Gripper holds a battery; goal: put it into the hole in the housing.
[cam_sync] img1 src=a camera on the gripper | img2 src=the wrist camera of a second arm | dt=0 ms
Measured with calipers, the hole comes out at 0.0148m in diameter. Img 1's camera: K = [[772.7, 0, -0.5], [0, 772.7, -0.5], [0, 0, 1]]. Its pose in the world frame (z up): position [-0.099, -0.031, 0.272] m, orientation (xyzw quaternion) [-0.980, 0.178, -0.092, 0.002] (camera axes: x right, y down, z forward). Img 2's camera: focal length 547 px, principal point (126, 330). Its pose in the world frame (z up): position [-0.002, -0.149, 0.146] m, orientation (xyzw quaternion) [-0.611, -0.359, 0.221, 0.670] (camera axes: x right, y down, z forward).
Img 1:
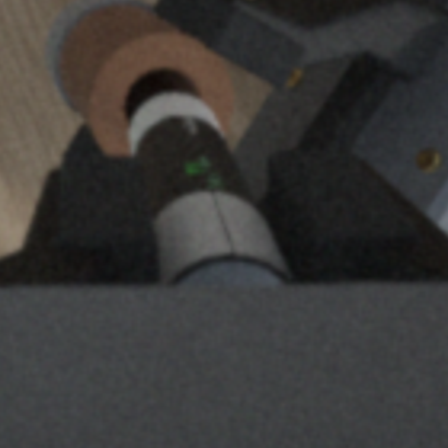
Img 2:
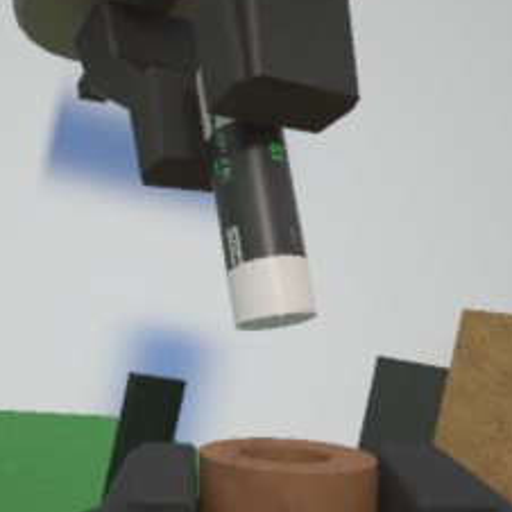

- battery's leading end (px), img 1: (173, 134)
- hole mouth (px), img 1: (162, 105)
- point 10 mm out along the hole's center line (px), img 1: (178, 121)
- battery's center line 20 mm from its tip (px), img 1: (190, 188)
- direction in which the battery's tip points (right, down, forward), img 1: [0.10, -0.20, 0.97]
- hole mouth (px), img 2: (284, 452)
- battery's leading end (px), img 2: (275, 323)
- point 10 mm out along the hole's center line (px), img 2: (284, 392)
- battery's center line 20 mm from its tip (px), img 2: (257, 217)
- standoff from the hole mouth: 21.8 mm
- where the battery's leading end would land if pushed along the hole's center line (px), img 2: (275, 446)
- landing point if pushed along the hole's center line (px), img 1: (138, 97)
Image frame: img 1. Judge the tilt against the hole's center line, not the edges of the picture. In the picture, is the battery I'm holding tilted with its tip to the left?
No
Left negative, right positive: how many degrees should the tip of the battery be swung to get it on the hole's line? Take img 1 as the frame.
-10.9°
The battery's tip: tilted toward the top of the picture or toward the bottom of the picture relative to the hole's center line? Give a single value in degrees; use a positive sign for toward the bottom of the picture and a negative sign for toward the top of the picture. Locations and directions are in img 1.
-3.2
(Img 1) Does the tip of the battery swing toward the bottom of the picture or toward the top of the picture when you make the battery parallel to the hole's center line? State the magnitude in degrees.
down, 3.2°
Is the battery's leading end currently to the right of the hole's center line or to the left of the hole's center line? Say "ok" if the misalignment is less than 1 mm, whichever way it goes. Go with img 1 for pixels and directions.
left
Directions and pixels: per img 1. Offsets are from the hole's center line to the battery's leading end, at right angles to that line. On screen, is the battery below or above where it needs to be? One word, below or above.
above
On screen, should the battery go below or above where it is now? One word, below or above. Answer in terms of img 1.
below
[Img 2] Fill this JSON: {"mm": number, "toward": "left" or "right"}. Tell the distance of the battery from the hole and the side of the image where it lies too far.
{"mm": 1.5, "toward": "left"}
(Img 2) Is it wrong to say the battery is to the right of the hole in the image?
Yes
